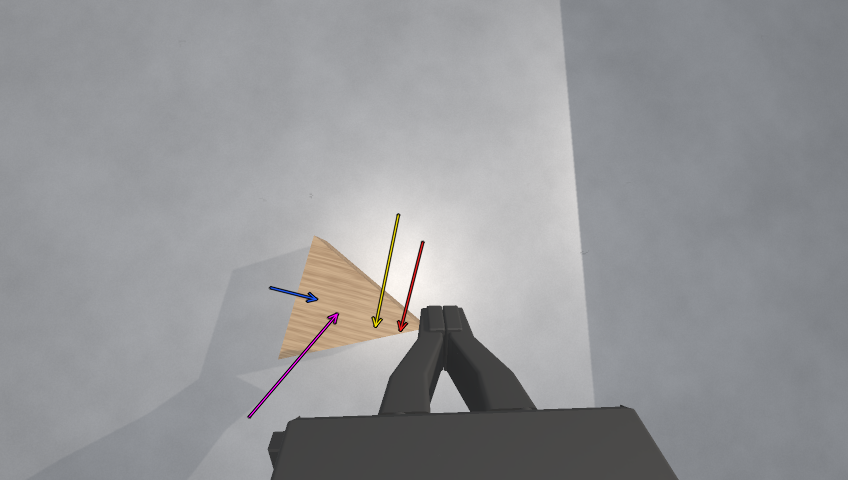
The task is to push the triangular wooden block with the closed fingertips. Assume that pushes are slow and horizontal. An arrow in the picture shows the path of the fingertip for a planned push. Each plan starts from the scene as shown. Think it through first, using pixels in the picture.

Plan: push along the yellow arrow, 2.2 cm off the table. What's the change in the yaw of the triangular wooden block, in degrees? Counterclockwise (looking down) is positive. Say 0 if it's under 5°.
Center of mass: (344, 304)
Path: (398, 214) to (375, 326)
Looking along the push, its line passes 1.9 cm left of the center of mass.
Pushing on the left turns it clockwise.
Answer: -47

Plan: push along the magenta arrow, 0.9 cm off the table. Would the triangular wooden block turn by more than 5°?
Center of mass: (344, 304)
Path: (249, 416) to (336, 314)
The line of the push goes through the center of mass.
The fingertip meets that side 51° from head-on, so it slides along it, and the force ends up left of the center of mass.
That turns it clockwise.
Answer: Yes
